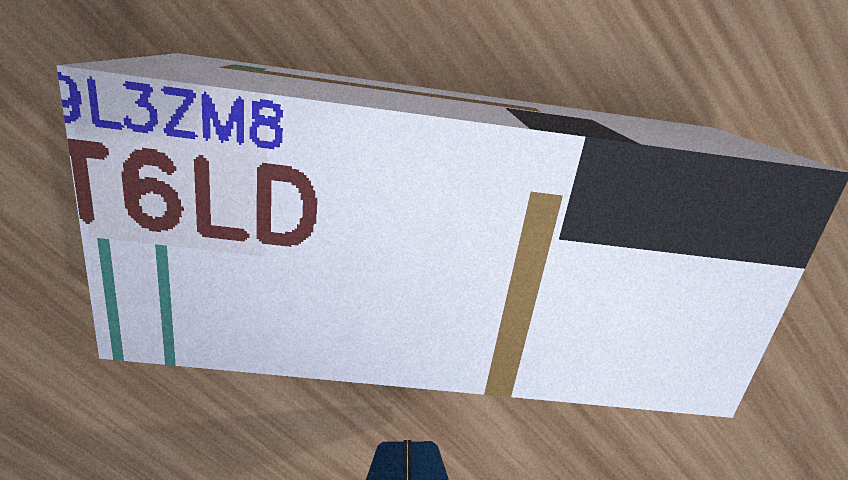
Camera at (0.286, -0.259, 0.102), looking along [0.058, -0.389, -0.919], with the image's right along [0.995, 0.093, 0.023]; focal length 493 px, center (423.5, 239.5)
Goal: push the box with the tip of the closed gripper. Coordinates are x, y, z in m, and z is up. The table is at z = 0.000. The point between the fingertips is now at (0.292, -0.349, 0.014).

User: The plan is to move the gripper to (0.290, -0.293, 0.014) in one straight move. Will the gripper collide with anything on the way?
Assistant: Yes
